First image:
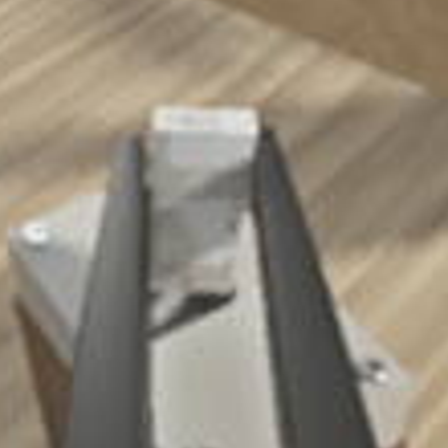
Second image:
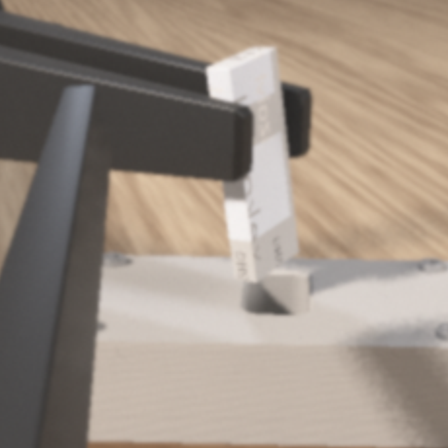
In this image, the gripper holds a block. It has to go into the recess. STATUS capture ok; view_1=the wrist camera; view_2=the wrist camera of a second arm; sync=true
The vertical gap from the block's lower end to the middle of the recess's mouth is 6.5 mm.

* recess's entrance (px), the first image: [174, 301]
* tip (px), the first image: [188, 281]
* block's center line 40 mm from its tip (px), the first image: [203, 133]
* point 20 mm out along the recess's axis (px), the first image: [169, 231]
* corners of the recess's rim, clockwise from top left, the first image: [106, 306], [207, 259], [242, 296], [138, 347]
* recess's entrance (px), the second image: [277, 291]
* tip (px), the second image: [267, 265]
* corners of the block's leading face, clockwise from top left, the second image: [234, 280], [277, 249], [299, 252], [256, 283]
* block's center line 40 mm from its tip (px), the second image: [244, 73]
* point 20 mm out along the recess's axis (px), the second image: [278, 199]
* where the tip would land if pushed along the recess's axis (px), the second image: [267, 295]
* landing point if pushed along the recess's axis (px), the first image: [189, 303]

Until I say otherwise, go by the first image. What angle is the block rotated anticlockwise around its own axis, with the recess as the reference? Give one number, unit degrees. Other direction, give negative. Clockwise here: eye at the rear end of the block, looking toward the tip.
-30

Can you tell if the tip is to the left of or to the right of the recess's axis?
right

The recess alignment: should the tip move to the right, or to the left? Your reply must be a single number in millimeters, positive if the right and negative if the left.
-3.0

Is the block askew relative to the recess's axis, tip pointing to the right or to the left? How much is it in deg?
left, 5°

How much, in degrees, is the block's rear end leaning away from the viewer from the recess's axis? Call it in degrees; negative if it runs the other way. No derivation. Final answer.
-5

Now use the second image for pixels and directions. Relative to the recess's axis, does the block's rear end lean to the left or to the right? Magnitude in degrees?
left, 7°

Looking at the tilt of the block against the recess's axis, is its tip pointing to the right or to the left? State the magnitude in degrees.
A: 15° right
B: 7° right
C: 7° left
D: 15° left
B
